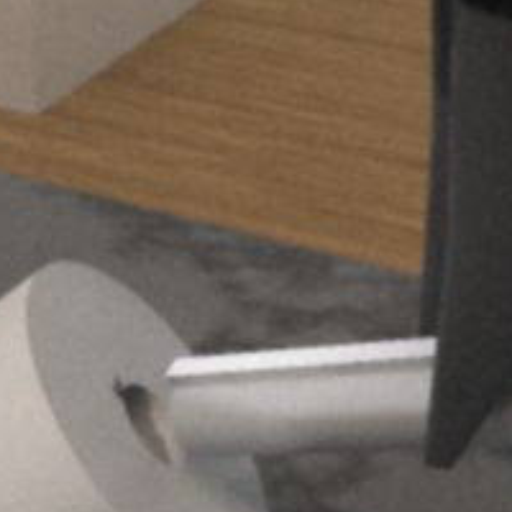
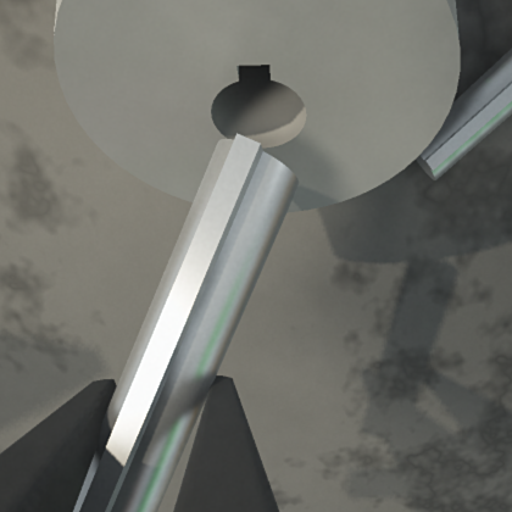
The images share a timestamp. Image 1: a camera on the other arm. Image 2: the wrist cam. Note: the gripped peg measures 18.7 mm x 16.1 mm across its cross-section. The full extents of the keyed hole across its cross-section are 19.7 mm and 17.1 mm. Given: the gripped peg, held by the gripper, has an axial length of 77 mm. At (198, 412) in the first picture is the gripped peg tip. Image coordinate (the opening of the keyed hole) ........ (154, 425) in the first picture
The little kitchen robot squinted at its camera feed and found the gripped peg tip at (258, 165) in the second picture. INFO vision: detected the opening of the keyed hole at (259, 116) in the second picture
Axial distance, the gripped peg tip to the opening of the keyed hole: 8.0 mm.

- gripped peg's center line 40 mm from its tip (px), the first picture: (397, 400)
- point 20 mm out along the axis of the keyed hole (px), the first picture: (243, 366)
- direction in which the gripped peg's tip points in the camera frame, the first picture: [-0.75, 0.00, 0.66]
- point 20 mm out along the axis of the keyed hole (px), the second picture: (259, 219)
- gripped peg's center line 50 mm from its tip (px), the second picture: (154, 411)
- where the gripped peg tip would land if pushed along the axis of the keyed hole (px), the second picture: (258, 126)
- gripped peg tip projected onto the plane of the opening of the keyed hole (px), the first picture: (163, 434)

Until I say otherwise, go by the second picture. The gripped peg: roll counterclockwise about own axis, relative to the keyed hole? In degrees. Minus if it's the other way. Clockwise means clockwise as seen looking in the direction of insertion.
1

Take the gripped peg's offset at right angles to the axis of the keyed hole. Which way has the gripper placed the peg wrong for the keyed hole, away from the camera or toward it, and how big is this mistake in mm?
Away from the camera, 2 mm.

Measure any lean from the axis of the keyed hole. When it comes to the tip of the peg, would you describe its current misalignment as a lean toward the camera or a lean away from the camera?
Toward

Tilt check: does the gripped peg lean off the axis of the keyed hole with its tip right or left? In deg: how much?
right, 24°

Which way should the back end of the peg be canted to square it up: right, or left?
It should be canted right.

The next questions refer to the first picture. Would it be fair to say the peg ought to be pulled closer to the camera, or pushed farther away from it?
pulled
